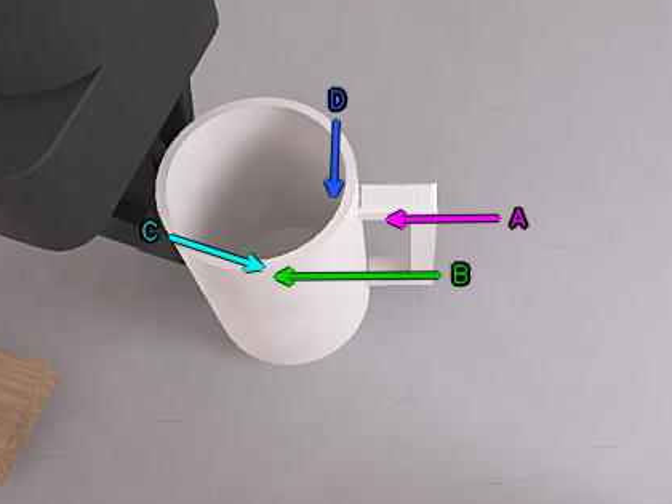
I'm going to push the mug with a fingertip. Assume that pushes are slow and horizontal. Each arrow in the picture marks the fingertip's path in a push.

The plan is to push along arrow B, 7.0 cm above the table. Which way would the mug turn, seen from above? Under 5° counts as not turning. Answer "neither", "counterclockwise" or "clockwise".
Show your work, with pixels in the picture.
The push goes from (437, 275) to (277, 276).
In the picture, it goes mostly left.
The center of mass is at (295, 249). Projected to the push's height, it's at (286, 217).
The push's line passes below the center of mass.
Pushing left, below the center of mass, turns it clockwise.
Answer: clockwise
